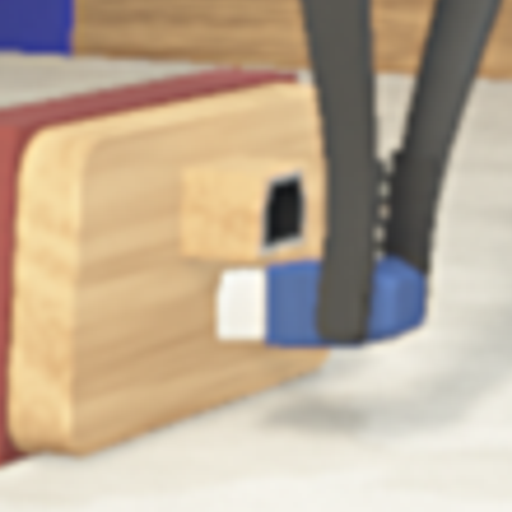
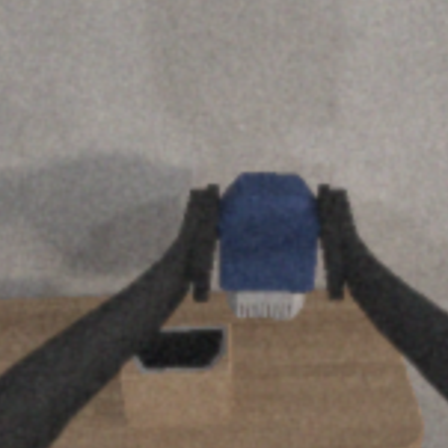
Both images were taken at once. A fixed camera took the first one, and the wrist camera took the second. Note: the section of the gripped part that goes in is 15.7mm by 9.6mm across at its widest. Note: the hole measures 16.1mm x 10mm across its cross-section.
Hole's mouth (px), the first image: (283,211)
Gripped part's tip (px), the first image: (240,301)
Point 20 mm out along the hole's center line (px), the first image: (400,220)
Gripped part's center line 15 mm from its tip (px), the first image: (327,302)
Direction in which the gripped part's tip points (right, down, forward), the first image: [-0.95, 0.06, 0.32]
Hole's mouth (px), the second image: (178,348)
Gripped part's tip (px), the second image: (264,302)
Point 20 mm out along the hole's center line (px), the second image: (170,262)
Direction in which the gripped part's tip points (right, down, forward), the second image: [-0.04, 0.83, 0.56]
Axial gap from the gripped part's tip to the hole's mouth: 1 mm
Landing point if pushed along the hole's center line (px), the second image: (264,304)
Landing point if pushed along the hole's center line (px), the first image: (236,300)

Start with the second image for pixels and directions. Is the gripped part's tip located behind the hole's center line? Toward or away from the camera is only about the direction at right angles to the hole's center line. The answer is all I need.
Yes

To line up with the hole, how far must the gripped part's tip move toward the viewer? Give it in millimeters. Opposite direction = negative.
11

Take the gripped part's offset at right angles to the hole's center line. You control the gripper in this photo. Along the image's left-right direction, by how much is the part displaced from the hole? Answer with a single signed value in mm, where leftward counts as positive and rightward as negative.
-17 mm

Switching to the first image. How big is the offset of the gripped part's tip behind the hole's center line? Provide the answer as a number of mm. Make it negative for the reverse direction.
-15

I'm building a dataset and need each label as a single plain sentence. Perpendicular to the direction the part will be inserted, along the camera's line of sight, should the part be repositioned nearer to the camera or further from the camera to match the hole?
It should be repositioned further from the camera.
